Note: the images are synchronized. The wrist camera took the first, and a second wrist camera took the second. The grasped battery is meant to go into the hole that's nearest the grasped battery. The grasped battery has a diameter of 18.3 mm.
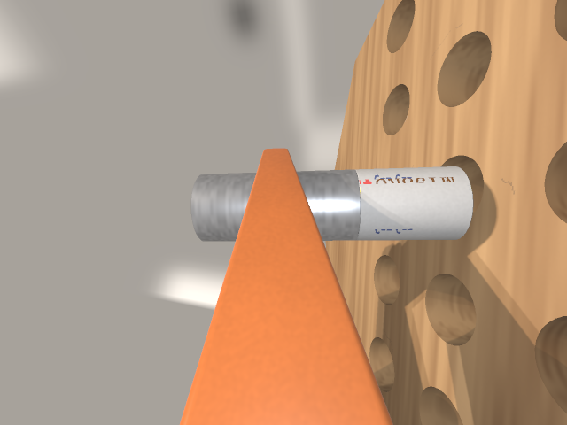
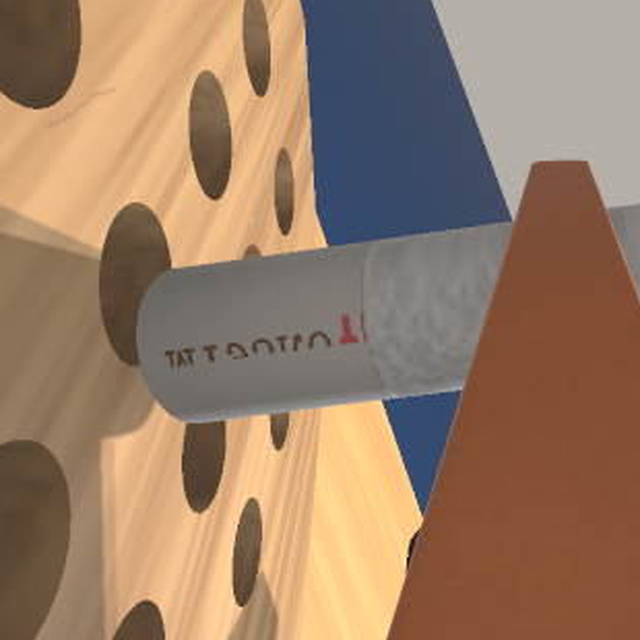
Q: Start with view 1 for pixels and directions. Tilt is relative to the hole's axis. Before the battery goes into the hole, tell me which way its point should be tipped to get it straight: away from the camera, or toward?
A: Away

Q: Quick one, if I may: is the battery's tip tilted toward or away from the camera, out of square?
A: Toward

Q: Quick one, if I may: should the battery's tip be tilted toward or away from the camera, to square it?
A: Away

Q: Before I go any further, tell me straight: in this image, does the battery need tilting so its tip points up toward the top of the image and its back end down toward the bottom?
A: No

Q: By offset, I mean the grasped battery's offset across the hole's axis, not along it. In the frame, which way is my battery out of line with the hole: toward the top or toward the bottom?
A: bottom

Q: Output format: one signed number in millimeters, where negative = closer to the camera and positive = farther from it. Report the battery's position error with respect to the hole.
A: -6.2

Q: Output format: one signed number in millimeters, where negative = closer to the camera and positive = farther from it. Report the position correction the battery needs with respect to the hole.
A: 6.2

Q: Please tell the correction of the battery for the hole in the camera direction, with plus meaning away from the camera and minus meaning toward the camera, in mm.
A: +6.2 mm
